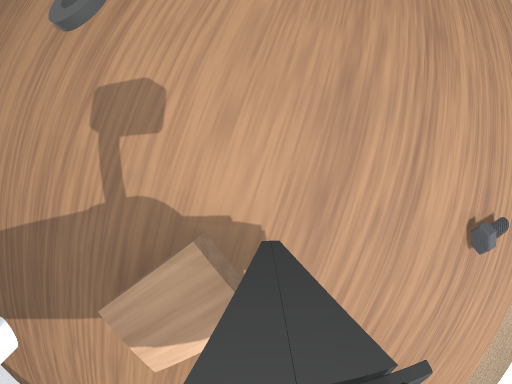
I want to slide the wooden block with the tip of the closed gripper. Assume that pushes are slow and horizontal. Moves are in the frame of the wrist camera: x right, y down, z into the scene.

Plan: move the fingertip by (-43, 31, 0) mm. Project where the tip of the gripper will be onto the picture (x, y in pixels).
(195, 293)

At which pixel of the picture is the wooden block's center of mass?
(175, 308)

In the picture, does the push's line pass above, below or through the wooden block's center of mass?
Through it

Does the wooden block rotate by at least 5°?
No.
